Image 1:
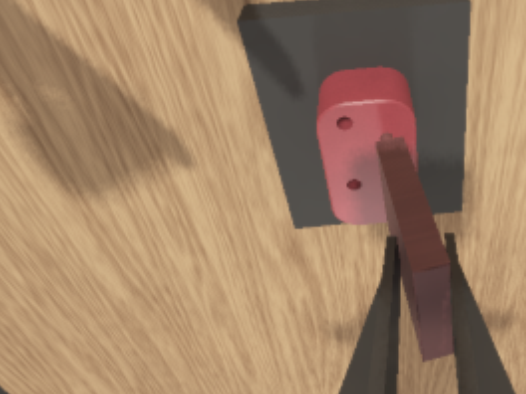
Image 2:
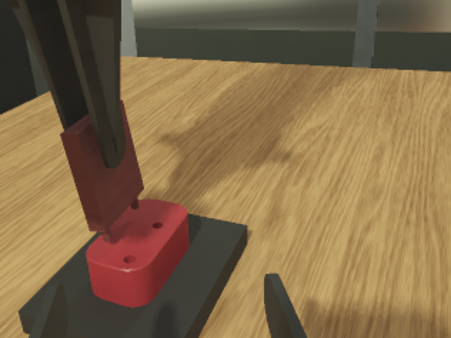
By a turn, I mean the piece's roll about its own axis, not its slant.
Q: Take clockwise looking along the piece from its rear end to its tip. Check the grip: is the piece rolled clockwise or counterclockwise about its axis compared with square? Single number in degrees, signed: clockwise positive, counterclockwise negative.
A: 0

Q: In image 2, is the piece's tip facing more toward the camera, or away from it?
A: Away
